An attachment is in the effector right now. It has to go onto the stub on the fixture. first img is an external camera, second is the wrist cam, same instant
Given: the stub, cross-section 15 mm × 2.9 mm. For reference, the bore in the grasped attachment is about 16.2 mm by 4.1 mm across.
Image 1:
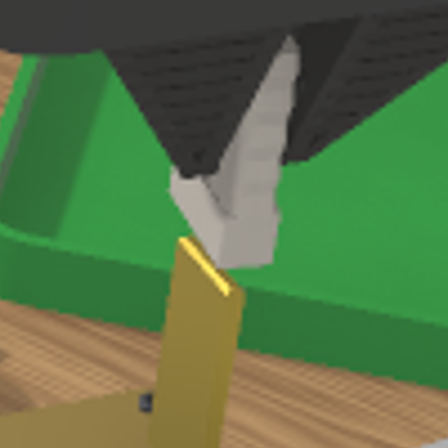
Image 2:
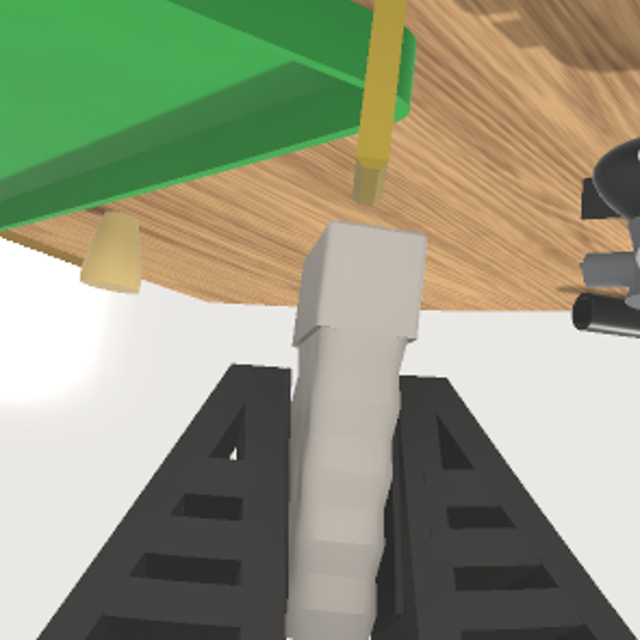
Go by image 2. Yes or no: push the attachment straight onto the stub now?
No. Roll the attachment 8° anticlockwise, as seen from its back end. Then slide it straight on.
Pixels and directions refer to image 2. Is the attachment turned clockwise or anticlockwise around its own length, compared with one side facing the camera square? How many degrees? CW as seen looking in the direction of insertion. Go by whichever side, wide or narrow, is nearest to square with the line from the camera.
clockwise, 8°
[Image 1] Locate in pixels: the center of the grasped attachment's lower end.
x=219, y=228
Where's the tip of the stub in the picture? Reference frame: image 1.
x=211, y=261
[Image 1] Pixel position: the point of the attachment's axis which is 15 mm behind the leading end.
x=234, y=140
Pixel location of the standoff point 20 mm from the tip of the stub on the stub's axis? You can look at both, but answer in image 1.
x=230, y=144
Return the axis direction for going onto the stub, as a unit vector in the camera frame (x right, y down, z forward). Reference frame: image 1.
[-0.07, 0.86, 0.50]
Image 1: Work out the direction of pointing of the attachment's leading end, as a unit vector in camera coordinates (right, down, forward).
[-0.08, 0.86, 0.50]
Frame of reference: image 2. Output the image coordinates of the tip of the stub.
x=368, y=188
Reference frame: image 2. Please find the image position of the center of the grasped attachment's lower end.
x=360, y=248
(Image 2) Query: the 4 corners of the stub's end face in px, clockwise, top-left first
x=363, y=167, x=379, y=169, x=373, y=206, x=358, y=204
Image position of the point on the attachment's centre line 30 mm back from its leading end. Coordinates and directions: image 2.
x=320, y=571
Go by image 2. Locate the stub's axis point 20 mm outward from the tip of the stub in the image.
x=344, y=398
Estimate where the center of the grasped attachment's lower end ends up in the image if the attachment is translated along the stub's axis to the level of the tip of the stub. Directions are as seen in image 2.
x=367, y=186
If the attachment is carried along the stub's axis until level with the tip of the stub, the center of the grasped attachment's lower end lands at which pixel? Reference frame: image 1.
x=213, y=262
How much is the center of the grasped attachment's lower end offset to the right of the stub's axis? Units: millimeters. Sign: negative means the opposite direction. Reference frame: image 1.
0.3
